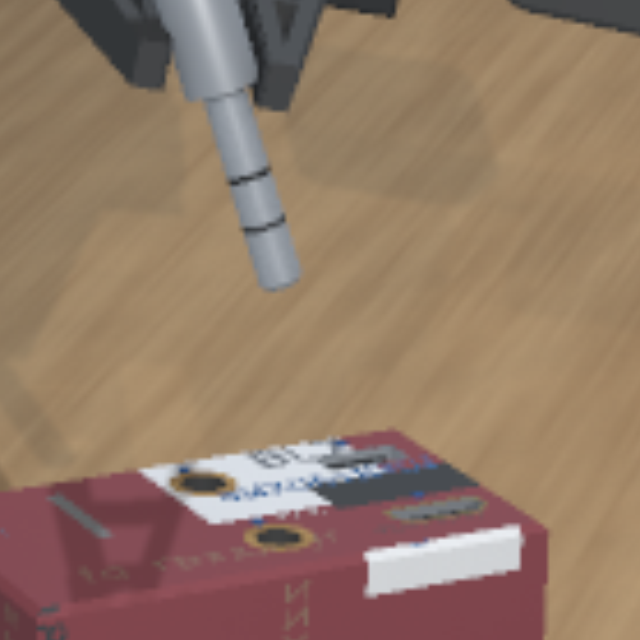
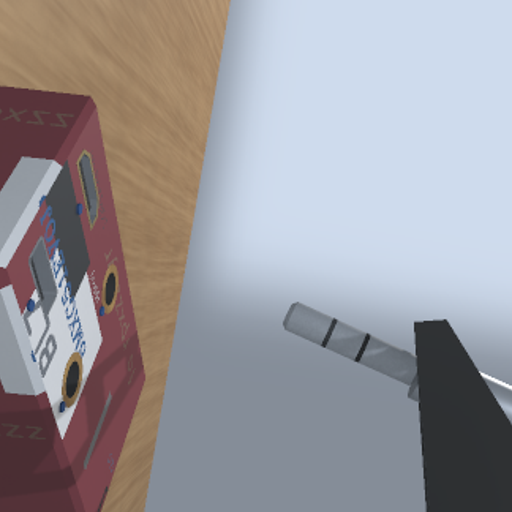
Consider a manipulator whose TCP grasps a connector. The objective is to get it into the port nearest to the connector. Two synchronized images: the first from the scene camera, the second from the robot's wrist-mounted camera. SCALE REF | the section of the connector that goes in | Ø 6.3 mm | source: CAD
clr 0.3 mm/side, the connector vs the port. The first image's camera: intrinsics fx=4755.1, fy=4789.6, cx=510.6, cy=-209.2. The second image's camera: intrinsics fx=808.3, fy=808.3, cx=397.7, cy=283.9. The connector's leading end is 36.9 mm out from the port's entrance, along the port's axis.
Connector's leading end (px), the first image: (282, 285)
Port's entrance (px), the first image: (278, 537)
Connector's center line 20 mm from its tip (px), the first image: (242, 153)
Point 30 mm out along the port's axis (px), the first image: (285, 337)
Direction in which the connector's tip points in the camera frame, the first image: [0.28, 0.95, 0.15]
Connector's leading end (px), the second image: (287, 313)
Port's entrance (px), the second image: (110, 288)
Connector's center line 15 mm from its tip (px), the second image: (353, 343)
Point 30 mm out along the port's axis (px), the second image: (255, 303)
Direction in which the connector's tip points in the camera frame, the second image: [-0.91, -0.42, -0.07]
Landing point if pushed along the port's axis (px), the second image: (106, 295)
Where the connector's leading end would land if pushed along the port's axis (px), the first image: (274, 531)

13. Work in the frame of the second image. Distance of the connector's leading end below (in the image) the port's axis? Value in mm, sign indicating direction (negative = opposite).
1

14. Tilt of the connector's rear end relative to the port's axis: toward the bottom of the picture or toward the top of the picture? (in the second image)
Down

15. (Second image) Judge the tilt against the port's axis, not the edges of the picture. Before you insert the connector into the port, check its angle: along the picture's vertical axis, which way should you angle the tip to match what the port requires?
Down

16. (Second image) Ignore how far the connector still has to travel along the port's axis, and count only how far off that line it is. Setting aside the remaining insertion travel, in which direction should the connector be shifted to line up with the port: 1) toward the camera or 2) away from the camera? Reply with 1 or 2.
2
